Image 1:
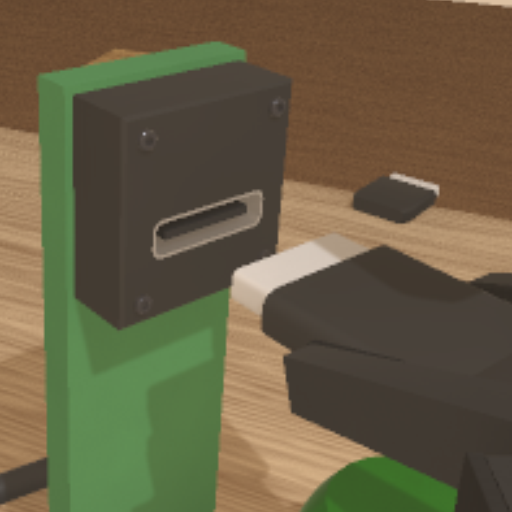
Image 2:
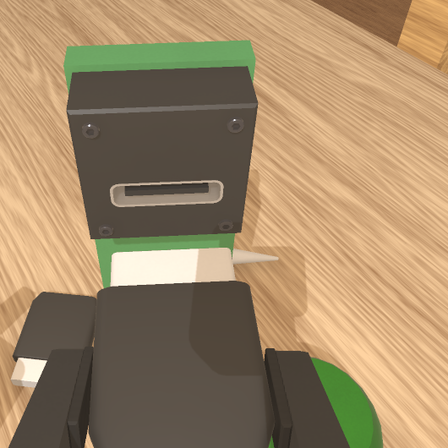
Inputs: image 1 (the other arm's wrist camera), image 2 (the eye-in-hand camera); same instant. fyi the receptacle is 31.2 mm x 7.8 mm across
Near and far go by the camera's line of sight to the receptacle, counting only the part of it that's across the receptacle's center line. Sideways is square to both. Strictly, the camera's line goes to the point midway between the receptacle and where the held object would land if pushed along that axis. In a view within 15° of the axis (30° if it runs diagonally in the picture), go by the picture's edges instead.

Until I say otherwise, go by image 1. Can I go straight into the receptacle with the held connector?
Yes. It's lined up and straight, so guide it straight in.

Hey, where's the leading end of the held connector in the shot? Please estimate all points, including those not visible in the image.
(285, 264)

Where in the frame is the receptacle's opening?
(210, 223)

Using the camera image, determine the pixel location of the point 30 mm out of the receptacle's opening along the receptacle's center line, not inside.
(307, 276)

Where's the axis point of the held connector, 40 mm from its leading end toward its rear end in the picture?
(448, 352)

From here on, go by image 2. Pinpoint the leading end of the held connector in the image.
(171, 258)

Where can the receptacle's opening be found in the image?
(166, 193)

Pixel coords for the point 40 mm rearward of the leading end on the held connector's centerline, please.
(180, 411)

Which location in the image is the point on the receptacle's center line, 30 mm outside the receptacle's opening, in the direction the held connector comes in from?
(172, 277)

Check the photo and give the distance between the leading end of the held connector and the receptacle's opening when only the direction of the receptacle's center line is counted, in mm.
23.6 mm

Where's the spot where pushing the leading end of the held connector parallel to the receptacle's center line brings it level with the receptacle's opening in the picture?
(167, 194)

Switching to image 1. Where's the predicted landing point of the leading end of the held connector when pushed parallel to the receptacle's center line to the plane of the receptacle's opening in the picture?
(210, 223)
